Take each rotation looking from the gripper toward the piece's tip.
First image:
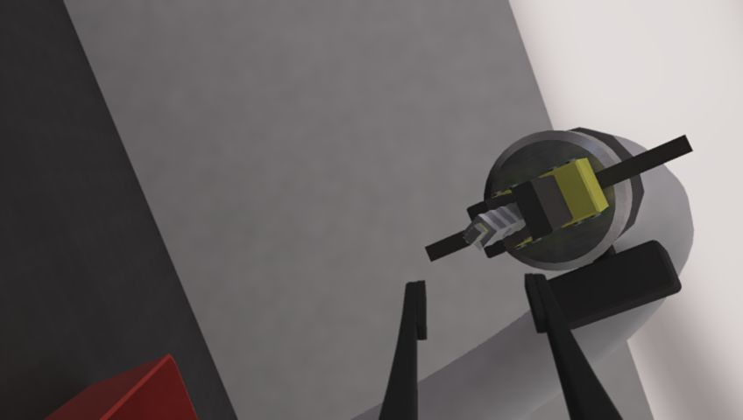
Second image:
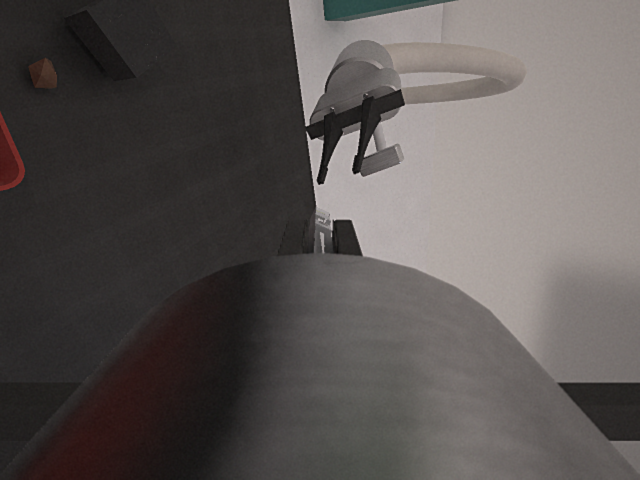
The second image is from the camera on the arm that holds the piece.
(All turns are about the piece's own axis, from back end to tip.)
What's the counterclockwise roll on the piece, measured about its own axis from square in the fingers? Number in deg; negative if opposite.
-25
